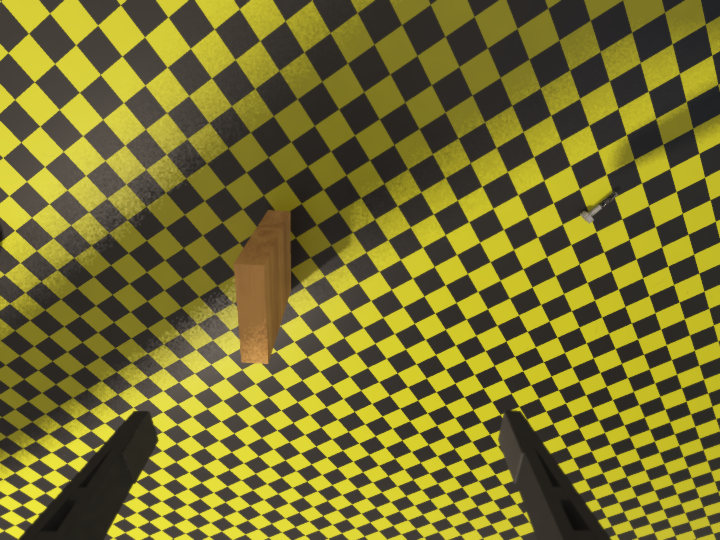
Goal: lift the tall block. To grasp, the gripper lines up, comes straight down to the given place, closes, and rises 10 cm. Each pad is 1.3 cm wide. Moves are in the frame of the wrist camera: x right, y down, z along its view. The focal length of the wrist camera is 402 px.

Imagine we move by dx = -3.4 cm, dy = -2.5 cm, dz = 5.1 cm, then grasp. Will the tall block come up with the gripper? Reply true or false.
true

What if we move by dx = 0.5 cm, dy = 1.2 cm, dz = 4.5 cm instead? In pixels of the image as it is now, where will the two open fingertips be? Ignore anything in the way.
(221, 413) and (475, 412)

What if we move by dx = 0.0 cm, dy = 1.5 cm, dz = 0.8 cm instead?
(167, 460) and (491, 460)

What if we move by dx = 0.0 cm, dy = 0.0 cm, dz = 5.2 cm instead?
(214, 380) and (459, 380)

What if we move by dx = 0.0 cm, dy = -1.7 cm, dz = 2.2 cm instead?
(185, 356) and (479, 355)

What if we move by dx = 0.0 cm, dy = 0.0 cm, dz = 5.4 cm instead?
(216, 378) and (458, 378)

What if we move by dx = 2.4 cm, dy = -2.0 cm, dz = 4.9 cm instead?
(267, 335) and (516, 335)

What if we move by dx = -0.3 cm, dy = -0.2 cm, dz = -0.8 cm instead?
(132, 428) and (501, 427)

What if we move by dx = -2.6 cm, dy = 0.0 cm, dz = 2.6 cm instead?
(120, 399) and (407, 398)
